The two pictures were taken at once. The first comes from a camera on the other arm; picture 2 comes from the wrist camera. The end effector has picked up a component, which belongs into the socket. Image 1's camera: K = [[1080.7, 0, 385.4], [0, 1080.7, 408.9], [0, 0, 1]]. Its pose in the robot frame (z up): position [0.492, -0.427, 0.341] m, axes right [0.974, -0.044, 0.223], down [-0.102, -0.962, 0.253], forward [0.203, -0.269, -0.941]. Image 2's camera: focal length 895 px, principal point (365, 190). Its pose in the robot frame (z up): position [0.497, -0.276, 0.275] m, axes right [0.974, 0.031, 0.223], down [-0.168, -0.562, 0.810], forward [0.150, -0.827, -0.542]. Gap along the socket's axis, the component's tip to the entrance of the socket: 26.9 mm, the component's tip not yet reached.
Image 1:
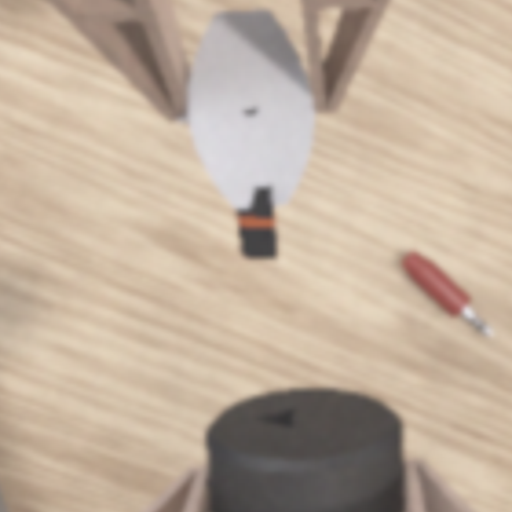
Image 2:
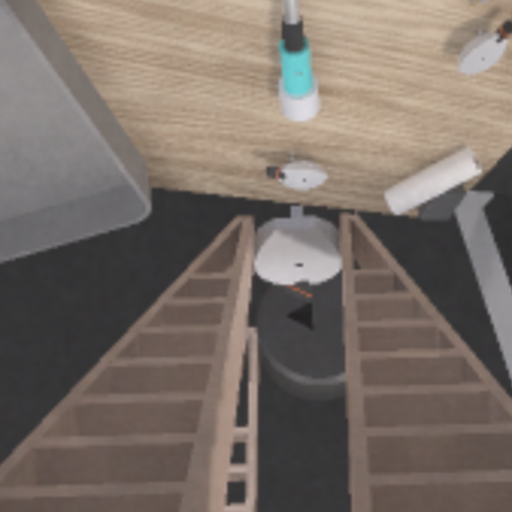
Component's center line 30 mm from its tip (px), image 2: (295, 230)
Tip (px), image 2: (302, 292)
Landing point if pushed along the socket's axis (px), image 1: (276, 428)
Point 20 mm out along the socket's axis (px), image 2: (303, 285)
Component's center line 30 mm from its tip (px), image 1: (245, 36)
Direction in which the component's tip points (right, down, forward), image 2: [-0.02, 0.48, 0.88]
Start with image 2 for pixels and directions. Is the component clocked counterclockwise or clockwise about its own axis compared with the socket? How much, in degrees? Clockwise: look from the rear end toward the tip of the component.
Unclear from this view: somewhere between 4° clockwise and 25° counterclockwise. I'd look again from closer, or from another side.
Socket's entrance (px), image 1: (279, 418)
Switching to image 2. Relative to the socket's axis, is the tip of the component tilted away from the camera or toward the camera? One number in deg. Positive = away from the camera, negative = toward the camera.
-2
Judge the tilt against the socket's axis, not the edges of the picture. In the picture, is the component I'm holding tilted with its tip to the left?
No
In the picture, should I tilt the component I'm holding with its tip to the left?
Yes
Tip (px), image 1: (265, 257)
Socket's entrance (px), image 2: (303, 315)
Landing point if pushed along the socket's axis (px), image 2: (302, 331)
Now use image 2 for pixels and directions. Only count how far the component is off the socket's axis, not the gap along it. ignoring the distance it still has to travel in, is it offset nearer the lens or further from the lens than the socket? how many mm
nearer the lens, 4.0 mm
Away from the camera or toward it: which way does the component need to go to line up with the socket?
away
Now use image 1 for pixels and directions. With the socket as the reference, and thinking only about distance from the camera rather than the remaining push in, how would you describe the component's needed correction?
Further from the camera
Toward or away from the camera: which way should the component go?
Away from the camera
